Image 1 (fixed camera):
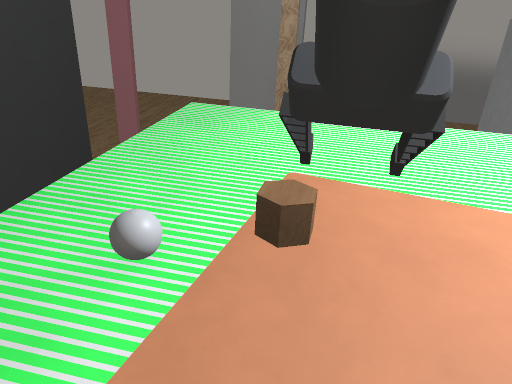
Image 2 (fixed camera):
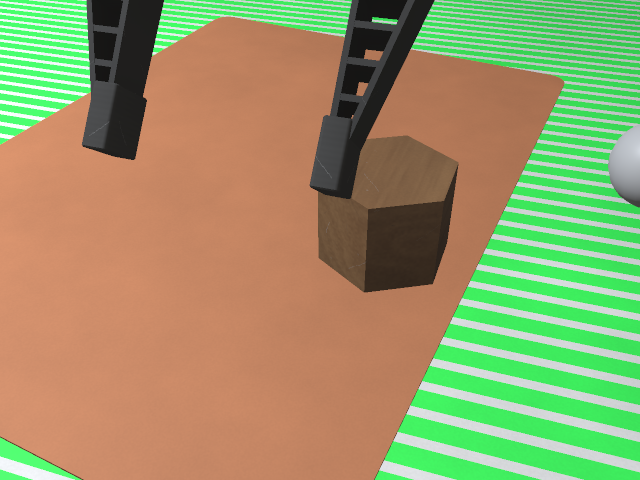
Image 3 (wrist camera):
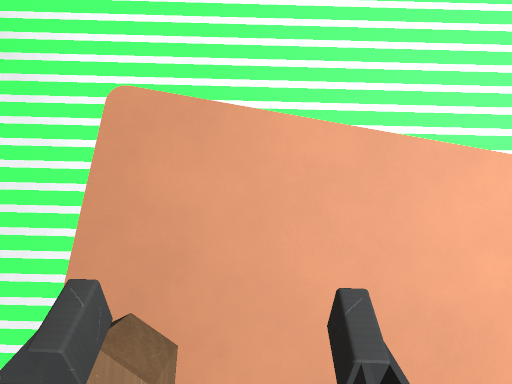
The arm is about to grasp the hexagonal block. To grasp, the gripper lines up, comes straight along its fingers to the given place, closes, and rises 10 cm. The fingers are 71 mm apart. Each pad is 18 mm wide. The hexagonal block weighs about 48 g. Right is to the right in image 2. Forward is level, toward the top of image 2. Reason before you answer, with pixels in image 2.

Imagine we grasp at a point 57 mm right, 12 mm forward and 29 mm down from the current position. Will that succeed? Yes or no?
Open fingertips: (290, 204) and (475, 239)
Their height above the table: 29 mm
Way in: clear.
The fingers overlap it by 22 mm from their tips.
Width at the pads: 47 mm
Once gripped, the pads press on it head-on.
Weight: about 48 g
Center of mass: (386, 211)
The pads can hold that.
Answer: Yes
